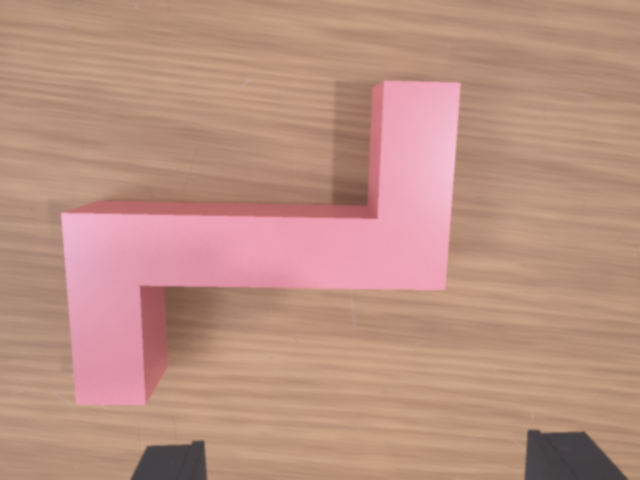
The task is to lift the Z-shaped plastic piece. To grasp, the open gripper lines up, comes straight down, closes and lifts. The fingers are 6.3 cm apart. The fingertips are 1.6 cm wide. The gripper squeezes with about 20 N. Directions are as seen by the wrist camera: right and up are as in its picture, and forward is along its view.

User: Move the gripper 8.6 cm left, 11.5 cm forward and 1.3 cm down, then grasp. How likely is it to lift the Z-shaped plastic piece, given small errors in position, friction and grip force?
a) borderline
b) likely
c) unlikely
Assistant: b

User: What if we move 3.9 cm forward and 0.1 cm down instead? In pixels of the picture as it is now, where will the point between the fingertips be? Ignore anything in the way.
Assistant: [354, 412]
